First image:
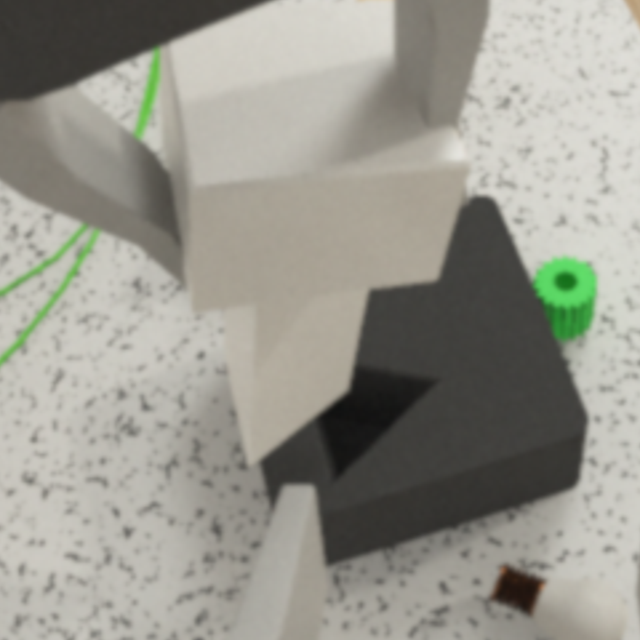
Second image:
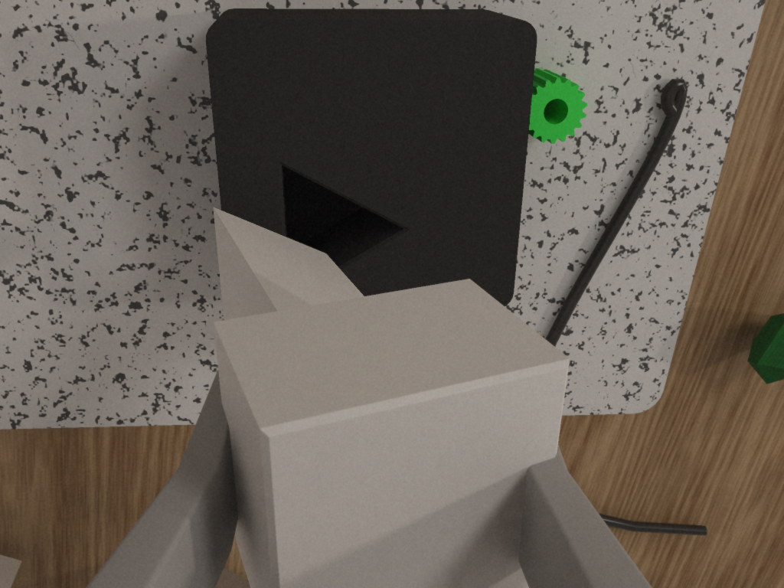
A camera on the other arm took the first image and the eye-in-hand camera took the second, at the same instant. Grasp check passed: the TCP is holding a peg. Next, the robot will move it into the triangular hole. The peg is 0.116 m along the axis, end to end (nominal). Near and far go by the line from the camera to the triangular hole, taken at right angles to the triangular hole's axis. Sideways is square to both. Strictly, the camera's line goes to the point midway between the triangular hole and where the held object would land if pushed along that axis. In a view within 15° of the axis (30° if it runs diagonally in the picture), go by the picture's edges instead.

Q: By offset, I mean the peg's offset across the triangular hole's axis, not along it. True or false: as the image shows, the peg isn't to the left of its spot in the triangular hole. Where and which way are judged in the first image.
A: False

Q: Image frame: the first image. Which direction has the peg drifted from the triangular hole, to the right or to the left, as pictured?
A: It has drifted to the left.

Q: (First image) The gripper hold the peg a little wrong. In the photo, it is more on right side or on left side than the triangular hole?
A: Left side

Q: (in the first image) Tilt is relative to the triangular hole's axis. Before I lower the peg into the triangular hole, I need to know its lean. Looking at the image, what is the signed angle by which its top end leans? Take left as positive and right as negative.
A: -15.0°
